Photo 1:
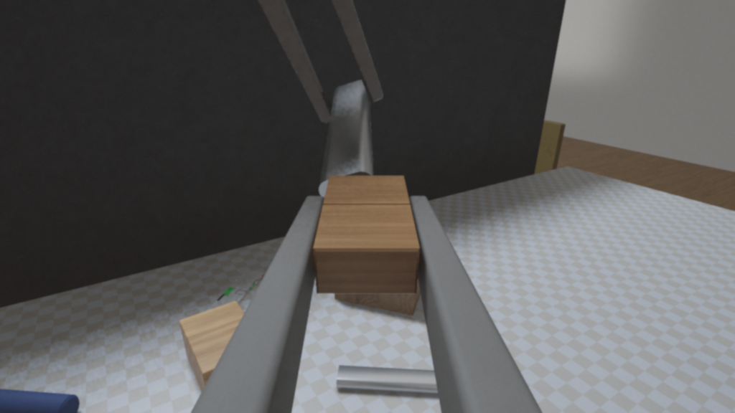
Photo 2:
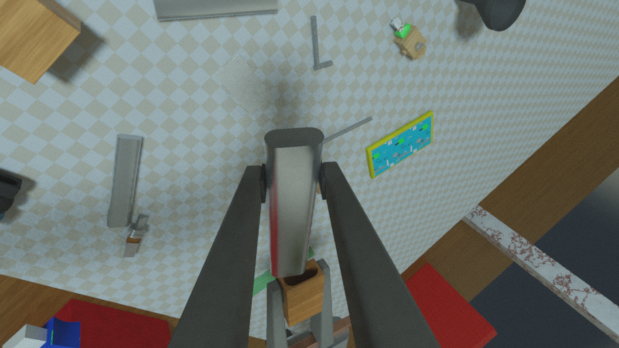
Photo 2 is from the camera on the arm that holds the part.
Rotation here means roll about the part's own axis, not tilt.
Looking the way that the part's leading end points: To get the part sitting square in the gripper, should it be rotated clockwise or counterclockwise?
clockwise
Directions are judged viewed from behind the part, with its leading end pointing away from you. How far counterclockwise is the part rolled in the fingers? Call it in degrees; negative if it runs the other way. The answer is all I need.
6.2
